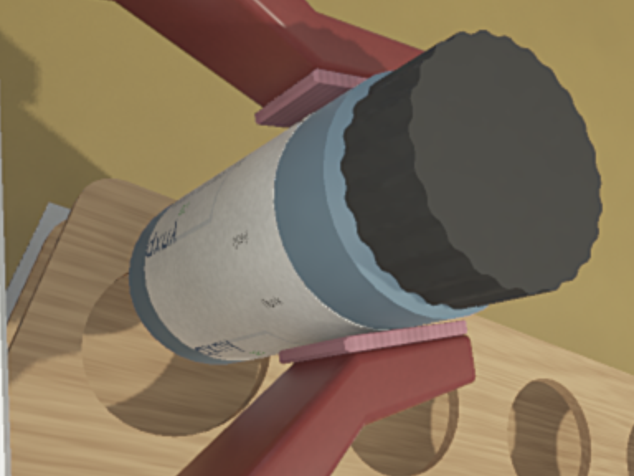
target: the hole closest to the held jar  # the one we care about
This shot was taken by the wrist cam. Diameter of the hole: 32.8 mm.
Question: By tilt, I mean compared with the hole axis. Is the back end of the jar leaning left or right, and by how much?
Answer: Right, 2°
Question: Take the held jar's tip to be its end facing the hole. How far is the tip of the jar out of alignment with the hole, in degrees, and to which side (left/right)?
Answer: 2 degrees, left
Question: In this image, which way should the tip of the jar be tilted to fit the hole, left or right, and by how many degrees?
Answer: Right, 2 degrees
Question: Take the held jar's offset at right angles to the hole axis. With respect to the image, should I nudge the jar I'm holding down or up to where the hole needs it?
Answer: down
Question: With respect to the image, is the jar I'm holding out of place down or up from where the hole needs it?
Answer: up
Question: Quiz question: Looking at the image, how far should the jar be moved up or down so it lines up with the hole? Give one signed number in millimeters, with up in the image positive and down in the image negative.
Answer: -11.3 mm
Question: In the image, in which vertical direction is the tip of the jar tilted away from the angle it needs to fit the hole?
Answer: Up
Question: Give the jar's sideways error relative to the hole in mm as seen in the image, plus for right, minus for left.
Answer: +1.2 mm
